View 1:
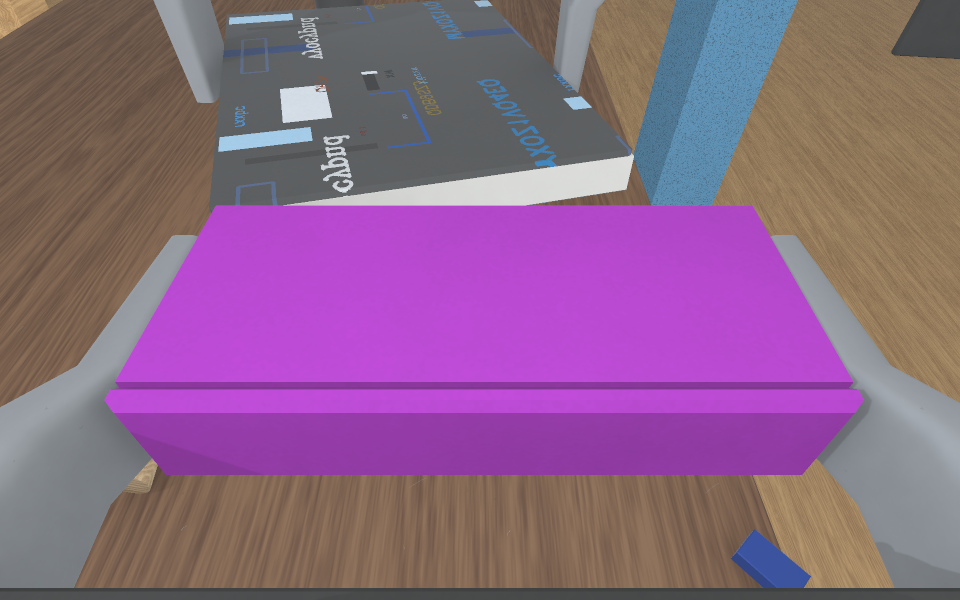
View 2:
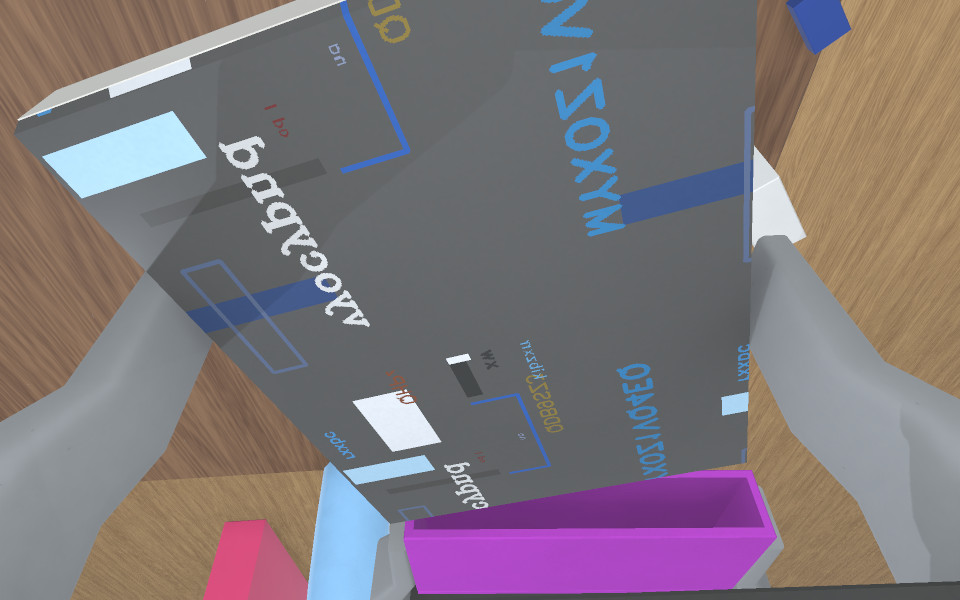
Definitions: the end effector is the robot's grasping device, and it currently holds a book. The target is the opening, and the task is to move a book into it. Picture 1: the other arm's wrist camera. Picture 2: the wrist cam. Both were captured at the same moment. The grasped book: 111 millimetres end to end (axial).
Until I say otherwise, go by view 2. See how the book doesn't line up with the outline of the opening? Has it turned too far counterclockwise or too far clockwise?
counterclockwise
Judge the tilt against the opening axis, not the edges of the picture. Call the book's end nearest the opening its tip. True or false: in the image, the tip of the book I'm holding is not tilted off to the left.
True
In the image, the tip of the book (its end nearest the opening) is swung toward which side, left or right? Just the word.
right
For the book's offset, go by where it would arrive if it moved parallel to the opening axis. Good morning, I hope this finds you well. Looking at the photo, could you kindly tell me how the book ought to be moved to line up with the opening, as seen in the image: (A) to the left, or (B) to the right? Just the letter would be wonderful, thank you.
B
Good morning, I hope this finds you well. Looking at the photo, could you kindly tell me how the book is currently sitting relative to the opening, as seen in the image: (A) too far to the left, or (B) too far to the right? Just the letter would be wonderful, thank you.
A
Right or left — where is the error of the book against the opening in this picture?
Left
